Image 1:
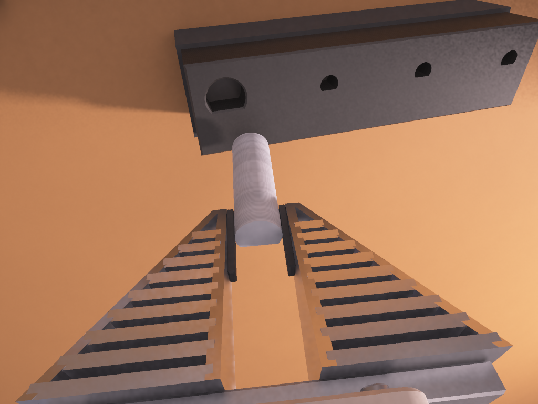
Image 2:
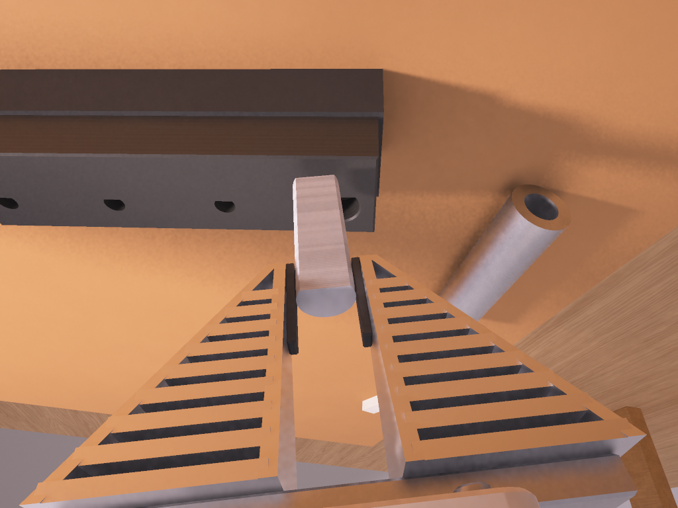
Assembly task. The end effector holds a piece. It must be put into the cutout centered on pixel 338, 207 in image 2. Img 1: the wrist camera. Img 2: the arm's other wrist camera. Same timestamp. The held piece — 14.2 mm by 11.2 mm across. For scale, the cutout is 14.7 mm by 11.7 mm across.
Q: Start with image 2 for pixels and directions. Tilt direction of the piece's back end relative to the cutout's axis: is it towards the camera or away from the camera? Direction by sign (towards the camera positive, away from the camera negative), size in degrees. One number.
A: 8
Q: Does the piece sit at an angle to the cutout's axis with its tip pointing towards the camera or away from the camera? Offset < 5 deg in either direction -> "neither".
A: Away
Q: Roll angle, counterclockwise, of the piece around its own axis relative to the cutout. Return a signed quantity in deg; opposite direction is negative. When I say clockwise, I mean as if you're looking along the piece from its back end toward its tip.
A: 0
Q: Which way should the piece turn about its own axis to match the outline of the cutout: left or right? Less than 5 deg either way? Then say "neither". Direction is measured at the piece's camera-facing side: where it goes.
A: neither
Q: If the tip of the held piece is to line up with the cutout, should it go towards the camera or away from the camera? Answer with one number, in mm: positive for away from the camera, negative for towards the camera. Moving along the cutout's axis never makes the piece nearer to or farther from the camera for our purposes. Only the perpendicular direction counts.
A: 16.5
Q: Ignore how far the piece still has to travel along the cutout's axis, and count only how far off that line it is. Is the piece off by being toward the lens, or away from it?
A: Toward the lens, 16.5 mm.
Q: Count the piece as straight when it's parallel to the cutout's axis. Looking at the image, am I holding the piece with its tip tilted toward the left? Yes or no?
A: Yes
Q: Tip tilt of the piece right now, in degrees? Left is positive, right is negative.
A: +8°
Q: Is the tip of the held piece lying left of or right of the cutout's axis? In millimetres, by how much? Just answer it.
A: Left, 8.0 mm
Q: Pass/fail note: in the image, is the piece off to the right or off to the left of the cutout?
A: Off to the left
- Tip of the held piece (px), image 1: [250, 148]
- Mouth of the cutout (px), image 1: [226, 99]
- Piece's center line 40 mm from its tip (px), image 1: [257, 226]
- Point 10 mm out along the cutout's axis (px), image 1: [230, 109]
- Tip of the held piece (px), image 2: [315, 187]
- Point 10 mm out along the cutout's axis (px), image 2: [337, 228]
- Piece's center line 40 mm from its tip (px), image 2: [324, 285]
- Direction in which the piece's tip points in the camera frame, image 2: [-0.09, -0.71, 0.70]
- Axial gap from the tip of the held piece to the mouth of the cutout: 8.3 mm
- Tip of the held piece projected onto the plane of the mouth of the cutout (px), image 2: [318, 169]
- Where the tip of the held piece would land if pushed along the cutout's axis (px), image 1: [246, 138]
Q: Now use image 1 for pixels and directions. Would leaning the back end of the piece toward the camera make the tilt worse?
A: No
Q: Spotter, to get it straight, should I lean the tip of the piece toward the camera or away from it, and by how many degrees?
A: Away from the camera, 5°
